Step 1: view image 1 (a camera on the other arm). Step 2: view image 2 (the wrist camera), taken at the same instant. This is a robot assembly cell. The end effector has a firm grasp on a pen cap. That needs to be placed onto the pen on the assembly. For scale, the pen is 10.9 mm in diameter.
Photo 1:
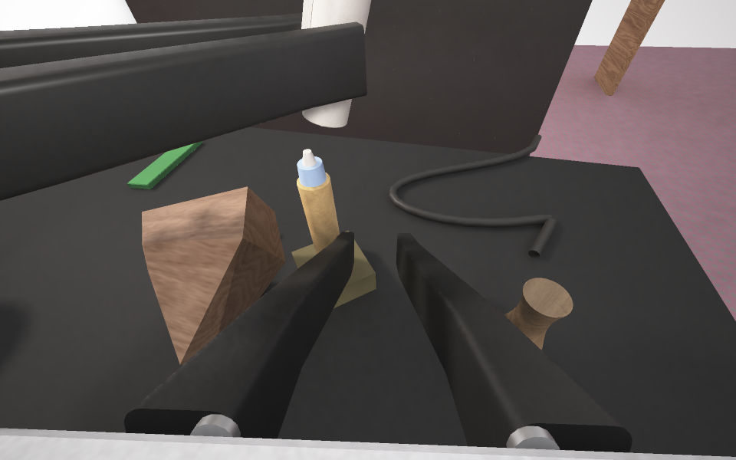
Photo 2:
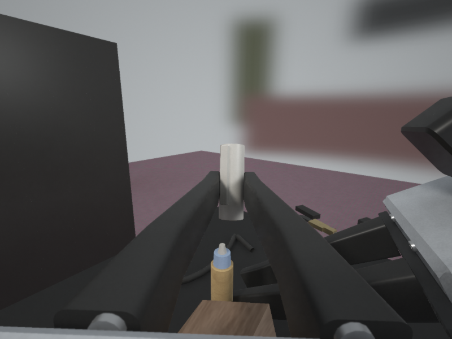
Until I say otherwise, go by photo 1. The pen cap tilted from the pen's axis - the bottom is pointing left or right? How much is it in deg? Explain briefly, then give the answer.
Bottom at x=325, y=118
30 mm back along its center line: x=340, y=10
If it were straight, that would be at x=307, y=7
The difference has a component of 33.3 px right
At about 3.71 px/mm, that's 33.3 / 3.71 = 9.0 mm
Its tail end leans asin(9.0 / 30) = 17° that way, so its bottom points left
So: left, 17°

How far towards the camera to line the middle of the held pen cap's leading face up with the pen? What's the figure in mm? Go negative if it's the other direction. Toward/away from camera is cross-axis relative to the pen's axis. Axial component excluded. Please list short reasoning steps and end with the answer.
Photo 1: bottom at x=325, y=118, pen at x=307, y=151
Photo 2: bottom at x=231, y=218, pen at x=222, y=244
Let g be the gap along the axis, d the offset away from photo 1's camera, and s the offset to the right in photo 1
s ≈ 8.5 mm
In photo 1 it looks 9.4 mm out along the axis: 0.88 g + 0.48 d - 0.02 s = 9.4
In photo 2 it looks 5.3 mm across the axis (right is positive): -0.98 d + 0.18 s = 5.3
Solving: g = 13.0 mm, d = -3.8 mm
So: -3.8

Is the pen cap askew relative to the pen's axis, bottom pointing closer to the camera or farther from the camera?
closer

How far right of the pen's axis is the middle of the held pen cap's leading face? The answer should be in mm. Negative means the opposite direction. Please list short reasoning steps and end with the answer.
Bottom at x=325, y=118, pen at x=307, y=151
Gap along the axis ≈ 13.1 mm
Pushed straight on, it lands at x=330, y=153
Its miss has a component of 22.8 px right
Scale that way ≈ 2.69 px/mm
Offset = 22.8 / 2.69 = 8.5 mm
So: 8.5
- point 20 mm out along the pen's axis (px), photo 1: x=294, y=96
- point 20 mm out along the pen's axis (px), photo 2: x=222, y=213
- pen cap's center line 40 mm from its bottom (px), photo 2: x=232, y=153
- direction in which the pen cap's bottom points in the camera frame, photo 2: [-0.02, 1.00, -0.06]
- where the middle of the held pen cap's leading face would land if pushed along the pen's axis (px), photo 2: x=230, y=237
